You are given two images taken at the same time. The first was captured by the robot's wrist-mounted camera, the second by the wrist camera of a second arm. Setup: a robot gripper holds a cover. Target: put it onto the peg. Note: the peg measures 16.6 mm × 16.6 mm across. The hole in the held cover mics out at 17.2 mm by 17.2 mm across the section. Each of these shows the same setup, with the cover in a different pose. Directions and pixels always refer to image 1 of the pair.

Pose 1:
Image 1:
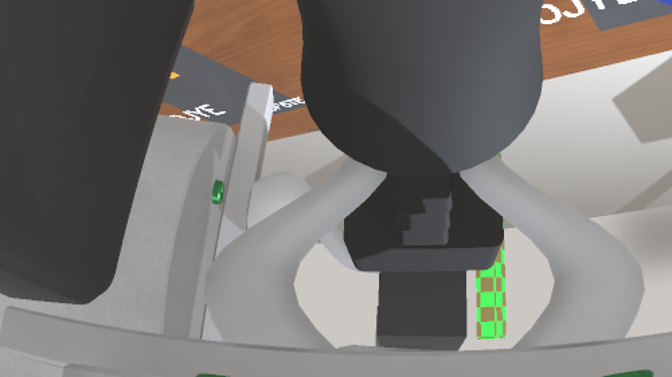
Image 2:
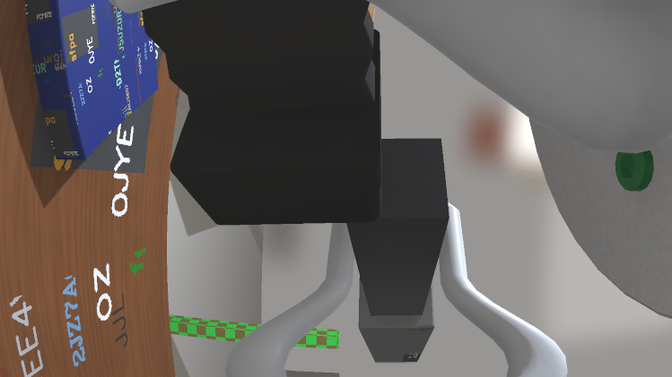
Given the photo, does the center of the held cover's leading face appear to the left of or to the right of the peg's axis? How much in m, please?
left, 0.0013 m

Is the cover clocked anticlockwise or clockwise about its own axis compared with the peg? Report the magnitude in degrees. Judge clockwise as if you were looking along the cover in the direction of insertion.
anticlockwise, 1°

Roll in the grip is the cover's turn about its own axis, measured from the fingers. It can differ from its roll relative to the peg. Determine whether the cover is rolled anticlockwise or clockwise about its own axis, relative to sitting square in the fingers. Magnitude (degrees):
0°

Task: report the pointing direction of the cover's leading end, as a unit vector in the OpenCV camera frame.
[0.03, 0.58, 0.82]

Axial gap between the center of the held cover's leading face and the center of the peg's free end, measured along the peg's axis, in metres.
0.0073 m

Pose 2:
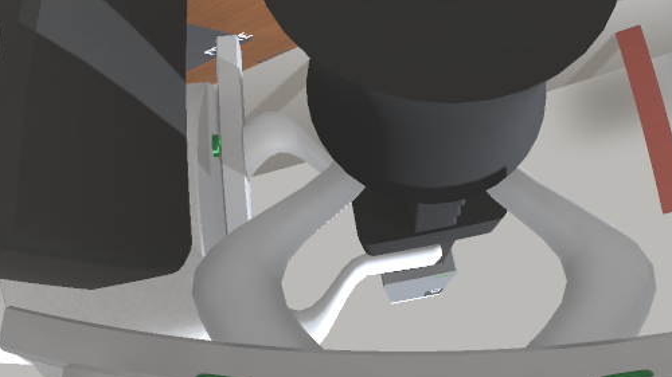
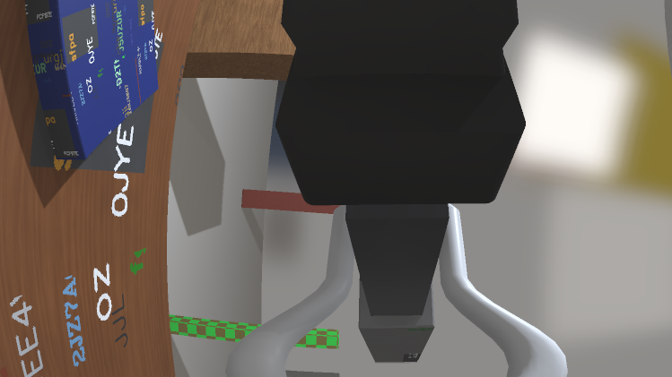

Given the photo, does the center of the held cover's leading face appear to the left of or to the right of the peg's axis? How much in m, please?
0.0000 m

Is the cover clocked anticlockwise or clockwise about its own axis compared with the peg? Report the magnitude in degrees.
0°

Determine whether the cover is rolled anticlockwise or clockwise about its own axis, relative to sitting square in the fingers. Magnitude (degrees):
anticlockwise, 11°

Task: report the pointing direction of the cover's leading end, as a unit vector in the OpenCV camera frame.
[0.00, 0.44, 0.90]

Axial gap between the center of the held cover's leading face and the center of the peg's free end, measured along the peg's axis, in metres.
0.0115 m

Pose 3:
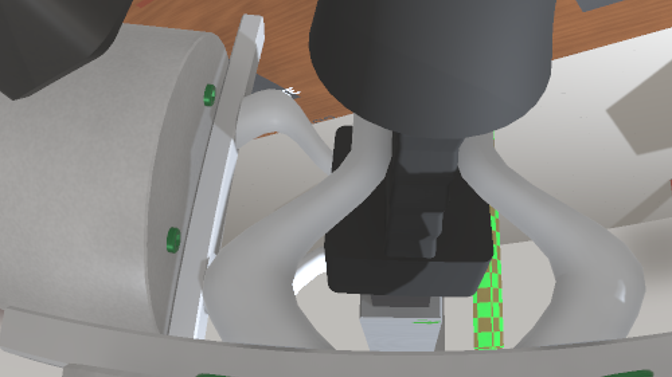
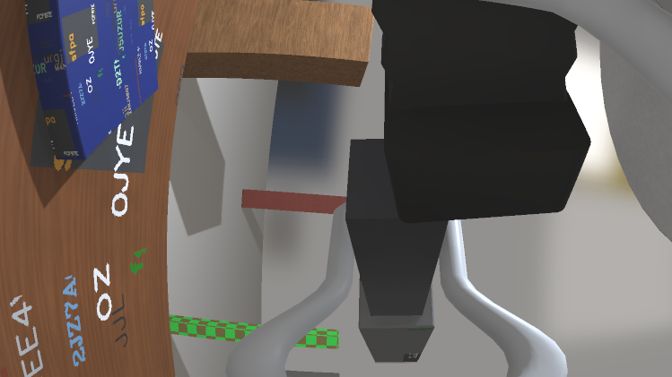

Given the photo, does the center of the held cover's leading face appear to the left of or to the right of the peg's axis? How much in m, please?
right, 0.0006 m

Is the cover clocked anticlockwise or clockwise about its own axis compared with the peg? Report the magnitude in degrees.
0°

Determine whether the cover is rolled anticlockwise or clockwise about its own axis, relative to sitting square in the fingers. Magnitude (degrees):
anticlockwise, 1°

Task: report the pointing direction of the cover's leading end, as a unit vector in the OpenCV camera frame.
[-0.08, 0.71, 0.71]

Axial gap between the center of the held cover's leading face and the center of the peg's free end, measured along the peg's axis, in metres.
0.0048 m

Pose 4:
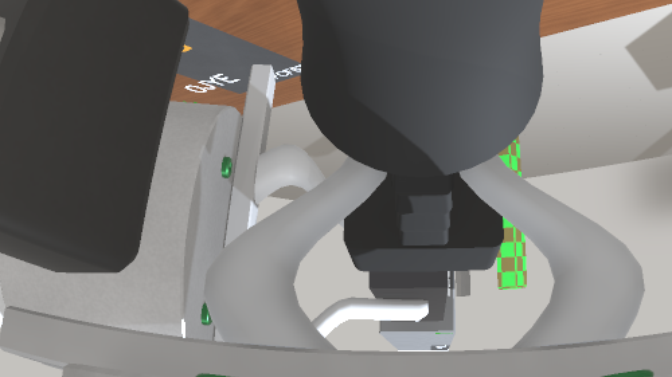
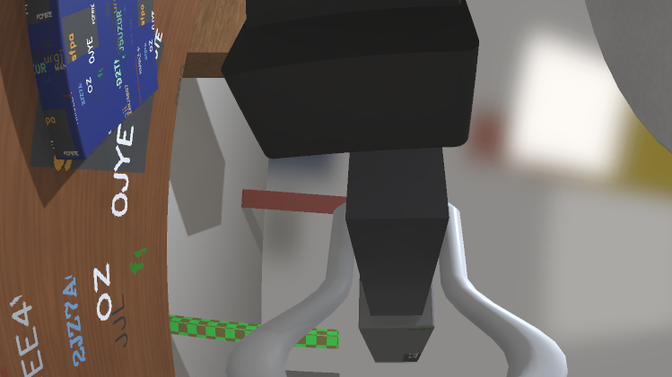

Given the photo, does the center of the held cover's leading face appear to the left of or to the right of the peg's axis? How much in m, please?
right, 0.0036 m

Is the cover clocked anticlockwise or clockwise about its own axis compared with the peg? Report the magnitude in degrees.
0°

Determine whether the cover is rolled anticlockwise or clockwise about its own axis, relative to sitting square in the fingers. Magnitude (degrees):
0°

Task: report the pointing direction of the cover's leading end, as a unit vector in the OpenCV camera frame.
[0.03, 0.58, 0.82]

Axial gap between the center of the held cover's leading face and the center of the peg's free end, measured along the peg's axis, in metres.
0.0174 m
